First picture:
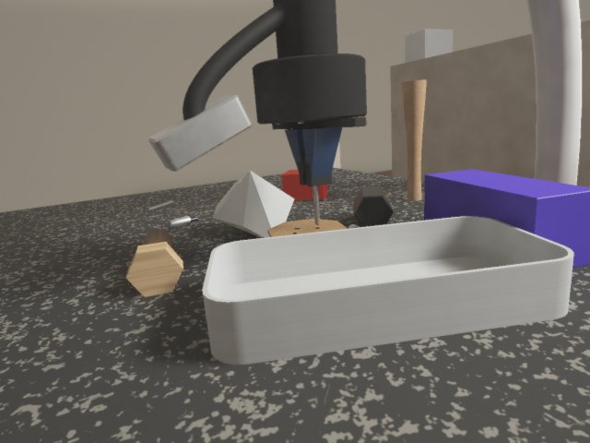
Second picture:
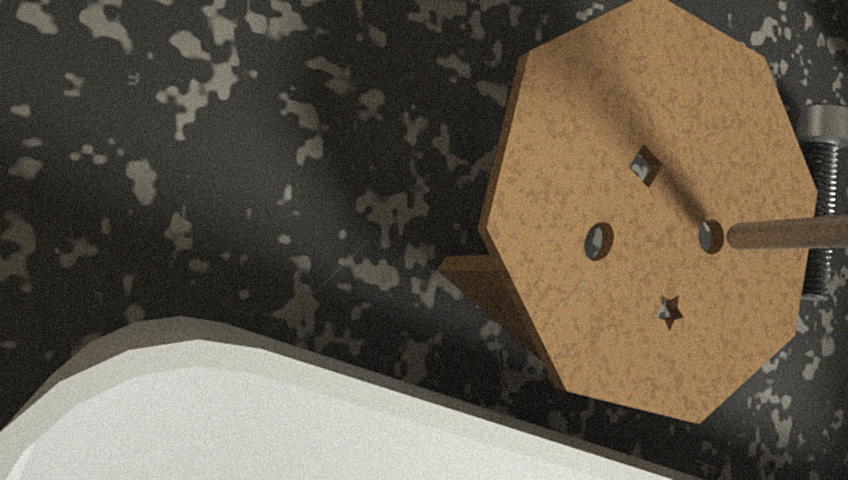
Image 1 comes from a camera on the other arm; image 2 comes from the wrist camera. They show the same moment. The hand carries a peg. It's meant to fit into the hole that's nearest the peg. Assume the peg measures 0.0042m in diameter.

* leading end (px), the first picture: [317, 224]
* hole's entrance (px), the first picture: [316, 228]
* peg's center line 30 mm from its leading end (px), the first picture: [315, 189]
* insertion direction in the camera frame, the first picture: [0.07, 0.97, 0.24]
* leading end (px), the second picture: [729, 237]
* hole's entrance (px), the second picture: [711, 236]
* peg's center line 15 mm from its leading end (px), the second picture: [826, 231]
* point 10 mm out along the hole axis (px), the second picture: [769, 233]
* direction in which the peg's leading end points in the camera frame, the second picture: [-0.40, 0.04, 0.91]
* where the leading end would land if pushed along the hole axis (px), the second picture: [715, 238]
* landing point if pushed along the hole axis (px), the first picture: [317, 228]
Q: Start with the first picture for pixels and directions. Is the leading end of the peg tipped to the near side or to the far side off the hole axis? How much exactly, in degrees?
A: 0°
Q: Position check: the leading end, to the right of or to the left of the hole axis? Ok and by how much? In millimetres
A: right, 1 mm
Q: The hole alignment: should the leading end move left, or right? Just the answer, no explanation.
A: left
